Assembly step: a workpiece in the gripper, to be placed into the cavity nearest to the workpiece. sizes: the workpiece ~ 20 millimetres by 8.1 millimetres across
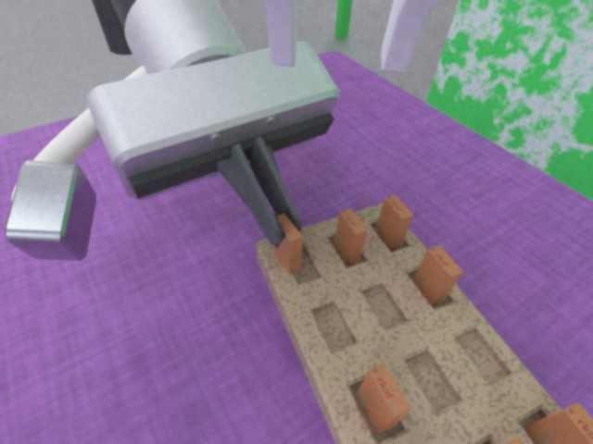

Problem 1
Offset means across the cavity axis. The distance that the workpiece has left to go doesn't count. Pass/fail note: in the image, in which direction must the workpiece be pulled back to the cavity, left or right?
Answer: Right
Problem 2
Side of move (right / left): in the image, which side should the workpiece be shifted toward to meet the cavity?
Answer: Right
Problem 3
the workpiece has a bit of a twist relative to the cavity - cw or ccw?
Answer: ccw
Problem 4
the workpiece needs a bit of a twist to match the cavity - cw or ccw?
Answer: cw
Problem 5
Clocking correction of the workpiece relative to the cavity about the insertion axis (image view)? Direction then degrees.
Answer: CW 8.9 deg
